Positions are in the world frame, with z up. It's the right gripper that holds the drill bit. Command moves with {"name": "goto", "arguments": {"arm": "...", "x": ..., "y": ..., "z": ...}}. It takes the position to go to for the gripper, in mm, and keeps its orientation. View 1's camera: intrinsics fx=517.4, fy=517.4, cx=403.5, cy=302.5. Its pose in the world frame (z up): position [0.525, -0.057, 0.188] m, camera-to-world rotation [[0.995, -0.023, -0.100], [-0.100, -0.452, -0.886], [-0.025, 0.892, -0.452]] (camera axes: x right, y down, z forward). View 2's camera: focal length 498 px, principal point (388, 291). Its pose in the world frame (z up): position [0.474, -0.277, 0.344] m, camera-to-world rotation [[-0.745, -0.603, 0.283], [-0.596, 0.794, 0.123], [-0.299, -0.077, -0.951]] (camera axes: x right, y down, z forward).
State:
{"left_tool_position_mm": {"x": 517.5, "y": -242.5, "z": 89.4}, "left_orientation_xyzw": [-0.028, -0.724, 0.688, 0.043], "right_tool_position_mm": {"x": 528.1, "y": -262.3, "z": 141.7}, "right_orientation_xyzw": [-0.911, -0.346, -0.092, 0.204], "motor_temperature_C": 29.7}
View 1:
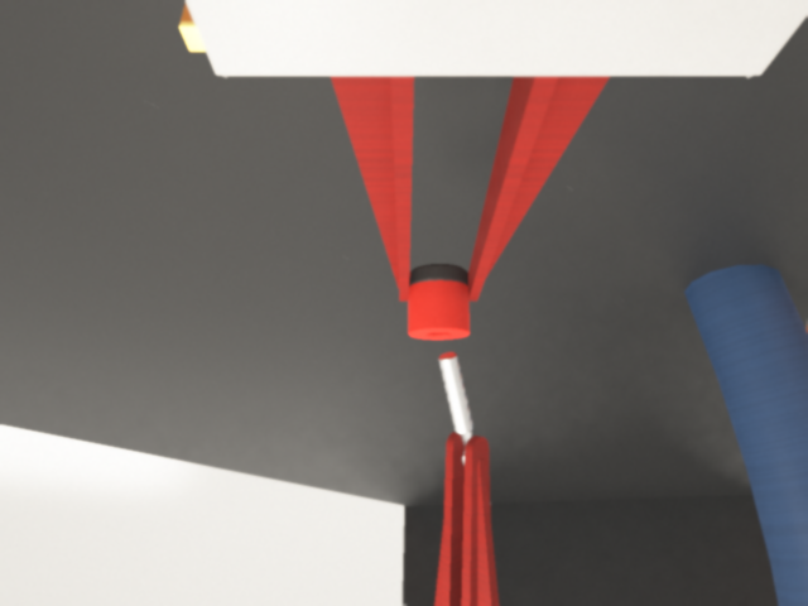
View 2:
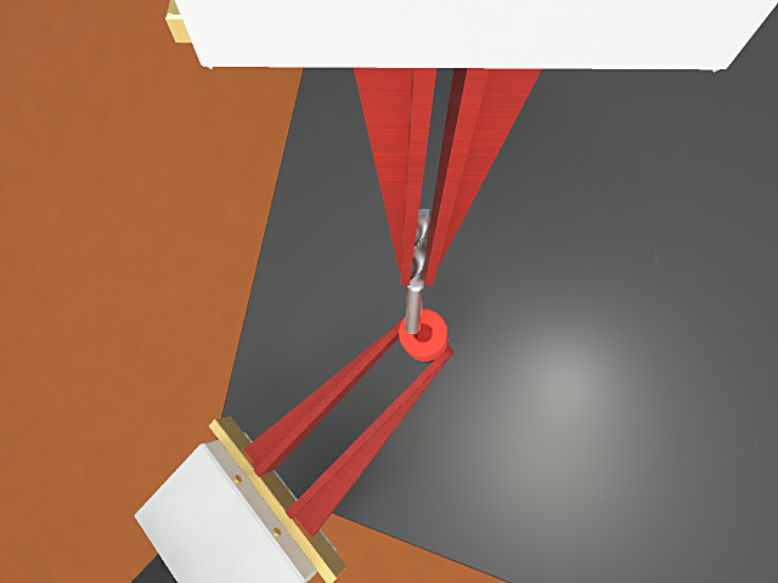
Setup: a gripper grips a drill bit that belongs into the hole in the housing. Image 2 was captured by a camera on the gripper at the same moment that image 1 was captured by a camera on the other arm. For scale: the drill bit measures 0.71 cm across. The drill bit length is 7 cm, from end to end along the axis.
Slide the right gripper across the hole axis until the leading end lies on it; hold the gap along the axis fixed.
{"name": "goto", "arguments": {"arm": "right", "x": 525.0, "y": -264.9, "z": 141.1}}
